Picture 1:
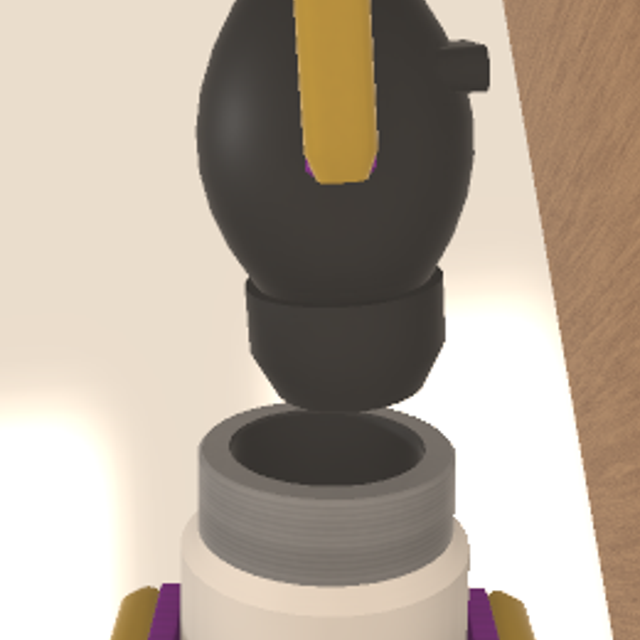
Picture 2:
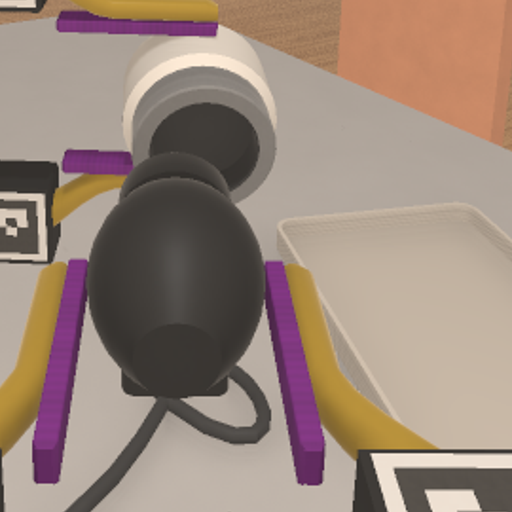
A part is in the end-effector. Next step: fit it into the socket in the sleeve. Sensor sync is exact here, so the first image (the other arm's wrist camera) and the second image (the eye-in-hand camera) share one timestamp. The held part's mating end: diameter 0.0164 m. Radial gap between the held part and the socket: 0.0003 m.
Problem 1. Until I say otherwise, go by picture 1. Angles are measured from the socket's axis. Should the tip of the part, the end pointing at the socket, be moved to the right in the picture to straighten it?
No
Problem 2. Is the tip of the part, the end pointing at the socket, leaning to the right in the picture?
Yes
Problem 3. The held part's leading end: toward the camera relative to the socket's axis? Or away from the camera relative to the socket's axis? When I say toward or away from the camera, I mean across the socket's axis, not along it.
Toward
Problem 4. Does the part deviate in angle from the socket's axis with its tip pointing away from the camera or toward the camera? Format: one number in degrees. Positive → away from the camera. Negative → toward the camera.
+3
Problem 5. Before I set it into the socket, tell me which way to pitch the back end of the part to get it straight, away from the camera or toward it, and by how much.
Away from the camera by 3°
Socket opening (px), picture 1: x=327, y=443
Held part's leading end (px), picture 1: x=349, y=382
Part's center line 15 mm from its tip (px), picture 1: x=339, y=208
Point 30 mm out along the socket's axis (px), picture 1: x=333, y=112
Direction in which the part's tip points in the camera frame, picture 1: [0.06, 0.98, 0.19]
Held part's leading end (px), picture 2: x=174, y=189
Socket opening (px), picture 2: x=204, y=151
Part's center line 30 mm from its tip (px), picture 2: x=176, y=327
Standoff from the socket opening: 7.6 mm
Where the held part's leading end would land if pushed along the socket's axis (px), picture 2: x=172, y=161
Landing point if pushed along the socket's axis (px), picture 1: x=348, y=467
